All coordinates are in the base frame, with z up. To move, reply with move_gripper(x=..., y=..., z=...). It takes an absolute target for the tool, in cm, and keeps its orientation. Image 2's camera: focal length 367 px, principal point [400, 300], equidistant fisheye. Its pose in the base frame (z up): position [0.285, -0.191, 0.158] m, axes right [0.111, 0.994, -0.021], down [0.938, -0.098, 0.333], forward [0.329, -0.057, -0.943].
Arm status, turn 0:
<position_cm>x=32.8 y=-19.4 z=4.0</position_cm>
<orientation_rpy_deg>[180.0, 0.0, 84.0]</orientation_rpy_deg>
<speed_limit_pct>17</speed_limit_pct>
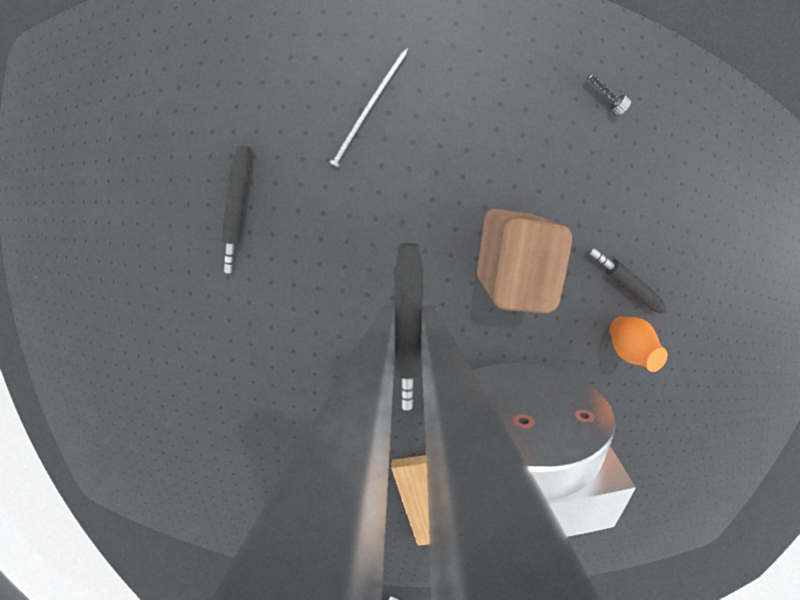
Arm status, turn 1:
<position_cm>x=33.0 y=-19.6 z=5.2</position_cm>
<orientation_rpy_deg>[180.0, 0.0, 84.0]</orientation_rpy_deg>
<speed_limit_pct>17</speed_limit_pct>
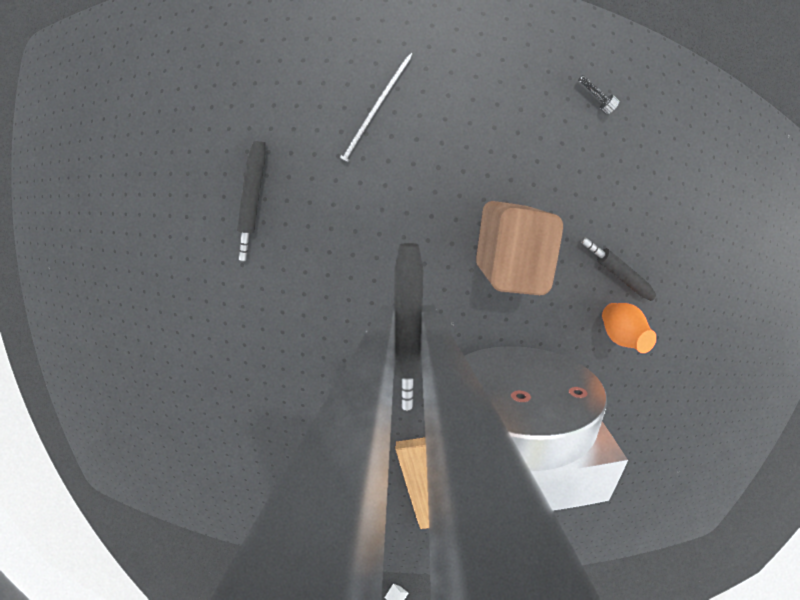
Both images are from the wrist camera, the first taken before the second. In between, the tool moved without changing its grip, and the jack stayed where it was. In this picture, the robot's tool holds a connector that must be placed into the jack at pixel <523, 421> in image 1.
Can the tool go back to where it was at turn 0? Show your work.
Now at x=33.0 y=-19.6 z=5.2
Move by x=-0.2 y=0.2 z=-1.2
x: 33.0 - 0.2 = 32.8
y: -19.6 + 0.2 = -19.4
z: 5.2 - 1.2 = 4.0
=> move_gripper(x=32.8, y=-19.4, z=4.0)
